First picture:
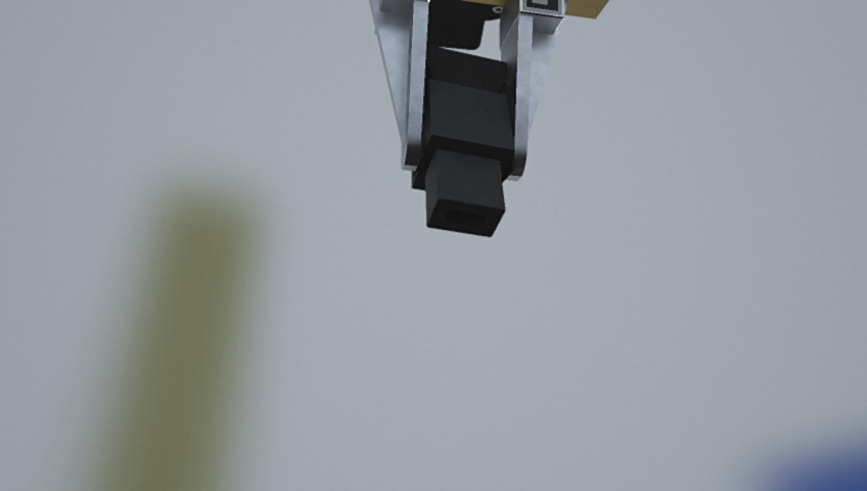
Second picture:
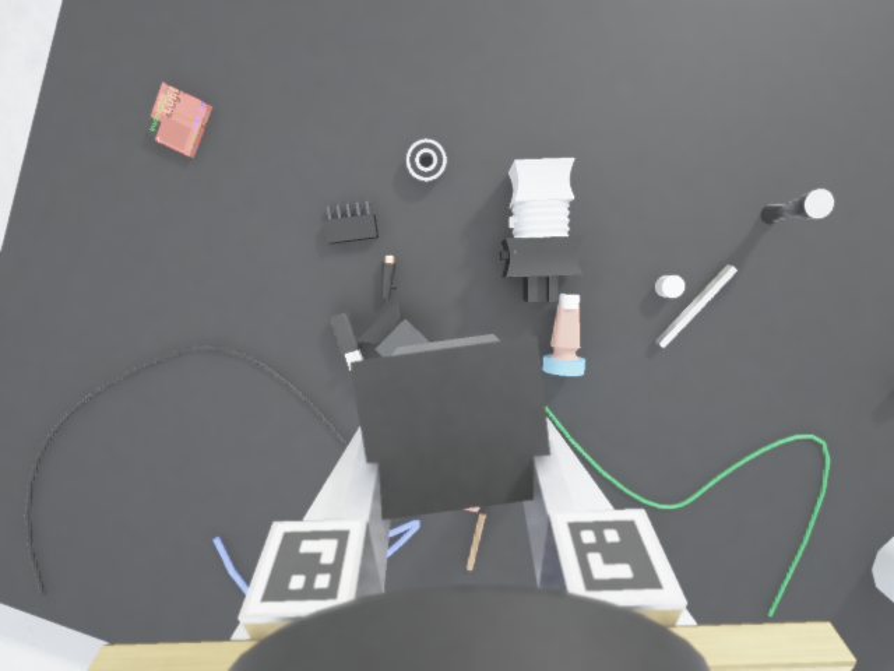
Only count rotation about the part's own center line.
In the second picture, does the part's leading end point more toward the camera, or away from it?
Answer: away
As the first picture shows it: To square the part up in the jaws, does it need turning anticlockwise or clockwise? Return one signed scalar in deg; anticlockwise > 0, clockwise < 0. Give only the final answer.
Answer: 5.6
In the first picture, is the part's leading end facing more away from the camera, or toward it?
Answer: toward
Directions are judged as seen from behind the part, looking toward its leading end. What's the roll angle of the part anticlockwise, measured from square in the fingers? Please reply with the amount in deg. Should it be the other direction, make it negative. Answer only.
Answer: 5.6
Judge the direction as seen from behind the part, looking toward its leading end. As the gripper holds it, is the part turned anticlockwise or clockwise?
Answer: anticlockwise
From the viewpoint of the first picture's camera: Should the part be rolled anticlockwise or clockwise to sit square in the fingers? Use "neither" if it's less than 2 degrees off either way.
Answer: anticlockwise
